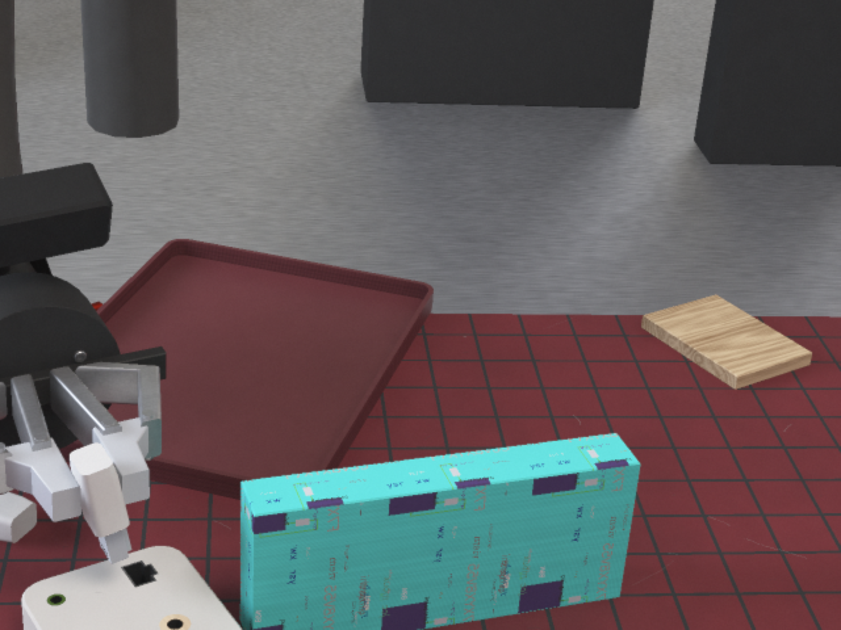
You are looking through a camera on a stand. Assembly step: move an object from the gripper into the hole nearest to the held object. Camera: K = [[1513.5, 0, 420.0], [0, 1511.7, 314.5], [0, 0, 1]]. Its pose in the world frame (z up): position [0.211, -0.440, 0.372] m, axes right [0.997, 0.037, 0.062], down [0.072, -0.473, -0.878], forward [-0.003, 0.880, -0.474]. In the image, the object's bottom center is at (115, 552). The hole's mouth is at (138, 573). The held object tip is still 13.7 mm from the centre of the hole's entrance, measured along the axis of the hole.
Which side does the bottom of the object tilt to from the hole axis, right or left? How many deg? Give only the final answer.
Right, 9°
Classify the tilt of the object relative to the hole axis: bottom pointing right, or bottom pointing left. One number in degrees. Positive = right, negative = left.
9
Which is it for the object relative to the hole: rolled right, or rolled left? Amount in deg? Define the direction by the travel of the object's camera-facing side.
Left, 3°
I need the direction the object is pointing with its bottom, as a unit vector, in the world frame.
[0.15, 0.08, -0.99]
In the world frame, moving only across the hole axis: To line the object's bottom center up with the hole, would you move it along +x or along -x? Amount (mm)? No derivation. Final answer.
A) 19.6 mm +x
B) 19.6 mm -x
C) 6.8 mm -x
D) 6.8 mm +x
D
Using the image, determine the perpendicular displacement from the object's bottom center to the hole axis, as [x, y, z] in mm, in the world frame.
[6.8, 6.1, 0.0]
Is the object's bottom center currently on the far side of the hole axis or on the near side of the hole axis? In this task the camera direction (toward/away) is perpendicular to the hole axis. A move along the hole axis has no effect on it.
Near side
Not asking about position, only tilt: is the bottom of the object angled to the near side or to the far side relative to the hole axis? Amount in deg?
Far side, 2°
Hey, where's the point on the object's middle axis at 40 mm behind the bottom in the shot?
(92, 464)
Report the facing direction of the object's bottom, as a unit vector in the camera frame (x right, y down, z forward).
[0.09, 0.84, 0.53]
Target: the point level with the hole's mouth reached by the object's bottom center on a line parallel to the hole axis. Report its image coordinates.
(116, 582)
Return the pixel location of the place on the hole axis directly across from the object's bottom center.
(137, 543)
